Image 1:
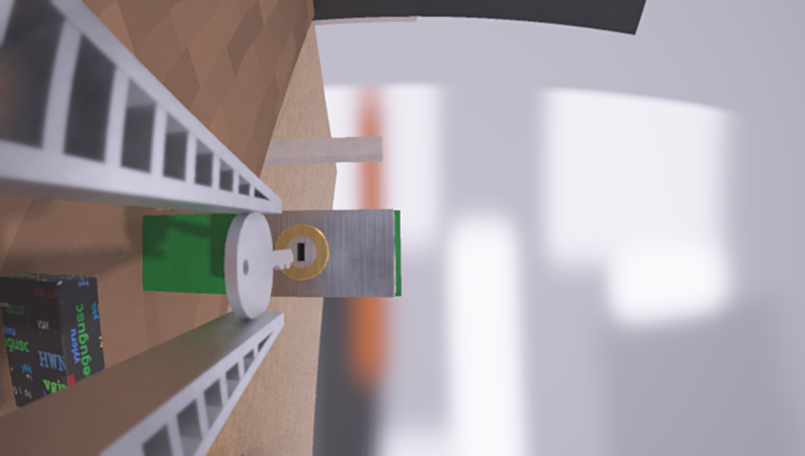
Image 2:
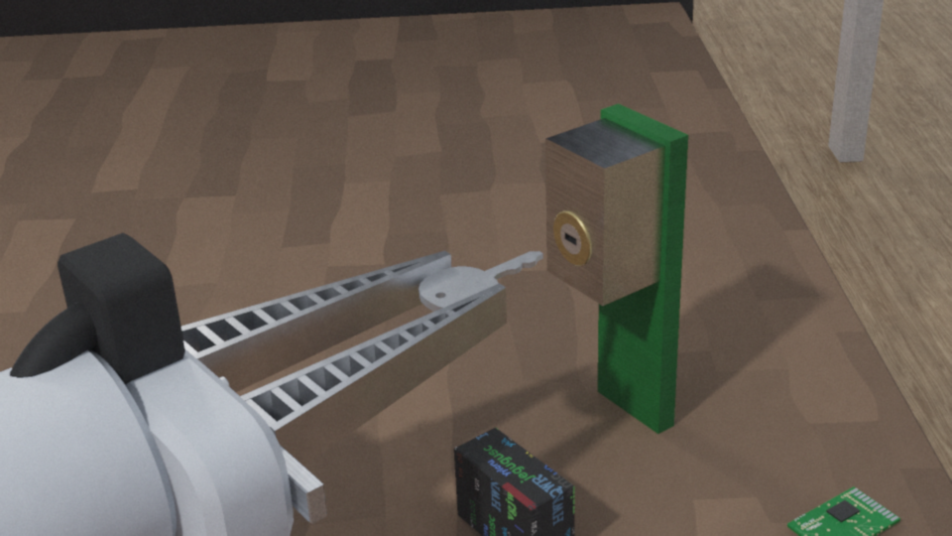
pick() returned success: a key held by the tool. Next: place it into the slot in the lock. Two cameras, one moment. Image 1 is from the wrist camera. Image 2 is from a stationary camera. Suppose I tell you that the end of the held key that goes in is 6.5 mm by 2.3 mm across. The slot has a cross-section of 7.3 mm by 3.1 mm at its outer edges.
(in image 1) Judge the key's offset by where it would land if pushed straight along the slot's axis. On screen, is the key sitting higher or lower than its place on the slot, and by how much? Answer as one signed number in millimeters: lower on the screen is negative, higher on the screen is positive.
-2.4 mm
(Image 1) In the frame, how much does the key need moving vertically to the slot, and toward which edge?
2.4 mm, toward the top edge
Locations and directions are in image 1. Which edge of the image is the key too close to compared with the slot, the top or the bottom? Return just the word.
bottom
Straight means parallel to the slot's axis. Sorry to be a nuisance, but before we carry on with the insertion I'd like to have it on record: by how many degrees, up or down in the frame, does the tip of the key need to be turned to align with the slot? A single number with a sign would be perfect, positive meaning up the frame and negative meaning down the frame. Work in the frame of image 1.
-2°
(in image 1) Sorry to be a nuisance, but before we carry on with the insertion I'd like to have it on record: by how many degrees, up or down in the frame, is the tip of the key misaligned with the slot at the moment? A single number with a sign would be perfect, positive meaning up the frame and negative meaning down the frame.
+2°
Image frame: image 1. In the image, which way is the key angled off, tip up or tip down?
Tip up
